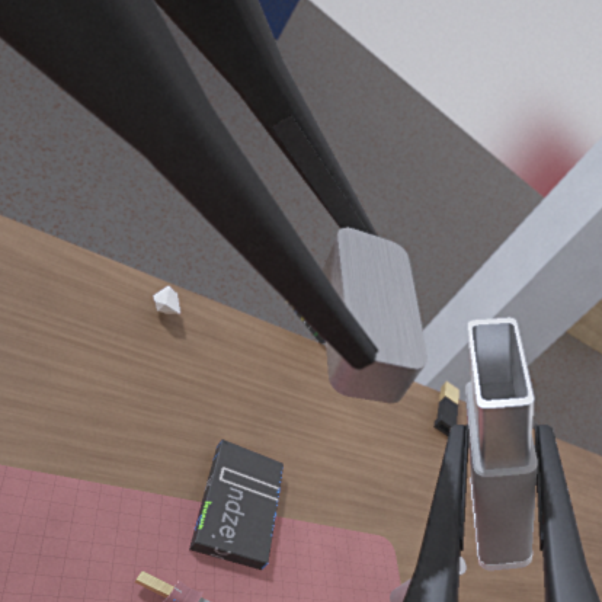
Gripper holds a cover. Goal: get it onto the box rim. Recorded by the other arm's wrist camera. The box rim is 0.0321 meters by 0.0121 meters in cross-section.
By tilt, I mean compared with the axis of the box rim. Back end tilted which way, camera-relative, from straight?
Toward the camera.

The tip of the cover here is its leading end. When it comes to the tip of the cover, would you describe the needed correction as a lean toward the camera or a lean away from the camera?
Toward

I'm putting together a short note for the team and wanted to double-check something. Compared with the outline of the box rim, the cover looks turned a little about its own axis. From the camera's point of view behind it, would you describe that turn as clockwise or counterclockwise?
Counterclockwise

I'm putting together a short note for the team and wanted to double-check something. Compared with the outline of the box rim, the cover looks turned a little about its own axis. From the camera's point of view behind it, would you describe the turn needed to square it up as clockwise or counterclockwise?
Clockwise

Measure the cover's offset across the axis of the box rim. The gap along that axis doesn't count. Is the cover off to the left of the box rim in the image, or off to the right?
It's off to the left.

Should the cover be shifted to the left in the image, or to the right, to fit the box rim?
It should be shifted to the right.

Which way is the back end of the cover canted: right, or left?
It's canted right.

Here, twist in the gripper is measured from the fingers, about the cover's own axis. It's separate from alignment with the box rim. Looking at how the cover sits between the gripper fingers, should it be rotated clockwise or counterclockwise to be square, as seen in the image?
Clockwise
